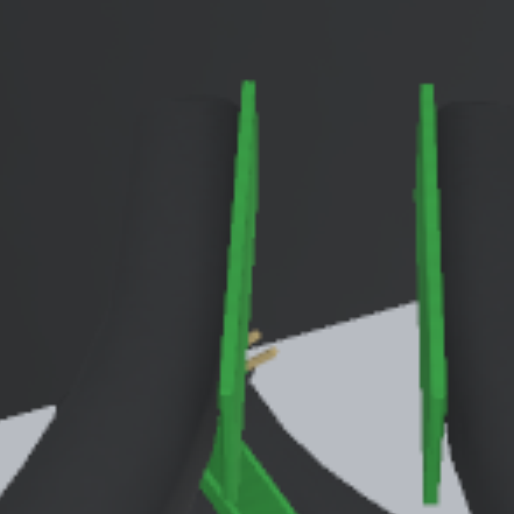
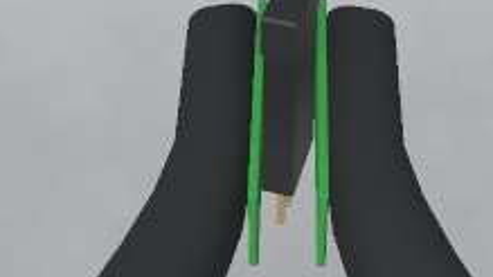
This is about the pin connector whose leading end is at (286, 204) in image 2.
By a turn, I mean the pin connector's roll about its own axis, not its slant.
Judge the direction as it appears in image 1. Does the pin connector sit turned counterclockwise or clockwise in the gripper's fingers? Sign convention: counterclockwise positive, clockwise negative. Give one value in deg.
14.5

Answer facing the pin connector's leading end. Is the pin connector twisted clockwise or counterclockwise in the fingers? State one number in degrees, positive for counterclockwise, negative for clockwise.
14.5

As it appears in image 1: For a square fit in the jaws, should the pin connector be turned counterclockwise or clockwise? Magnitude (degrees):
14.5° clockwise

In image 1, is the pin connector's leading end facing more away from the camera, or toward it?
toward

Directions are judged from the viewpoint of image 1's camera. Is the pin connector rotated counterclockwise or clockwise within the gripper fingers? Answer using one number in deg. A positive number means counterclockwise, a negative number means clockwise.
14.5
